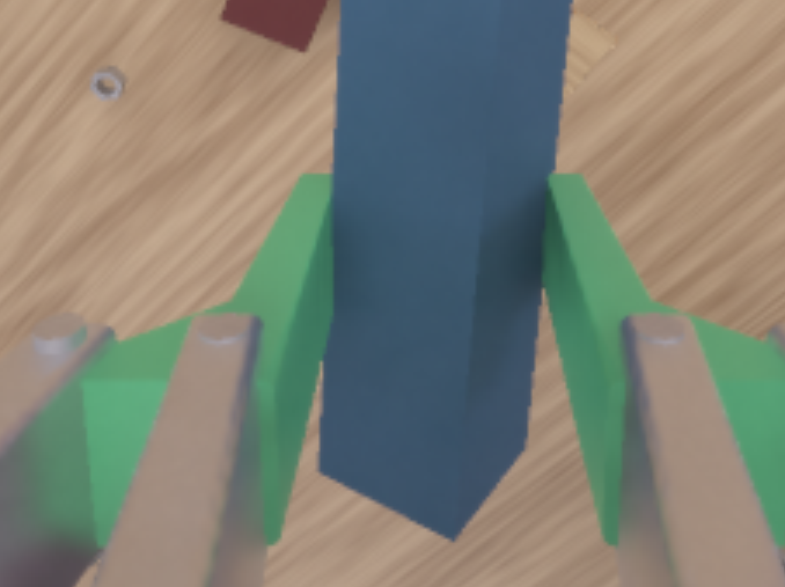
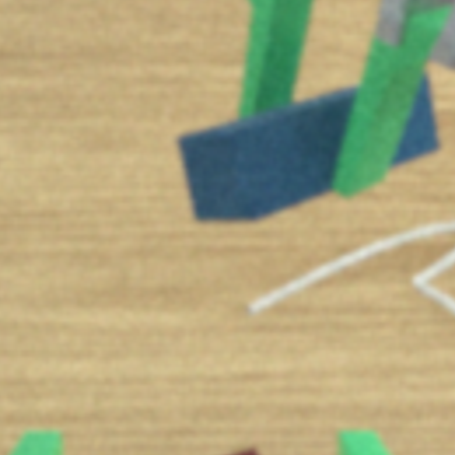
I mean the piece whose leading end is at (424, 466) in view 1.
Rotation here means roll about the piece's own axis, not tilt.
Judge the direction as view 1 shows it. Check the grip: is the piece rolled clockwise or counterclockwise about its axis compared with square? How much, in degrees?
30.4° clockwise

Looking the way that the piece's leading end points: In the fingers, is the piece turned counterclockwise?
no

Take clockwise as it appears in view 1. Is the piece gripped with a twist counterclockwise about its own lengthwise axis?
no

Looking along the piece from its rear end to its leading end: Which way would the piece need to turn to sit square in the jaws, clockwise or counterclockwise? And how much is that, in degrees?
30.4° counterclockwise
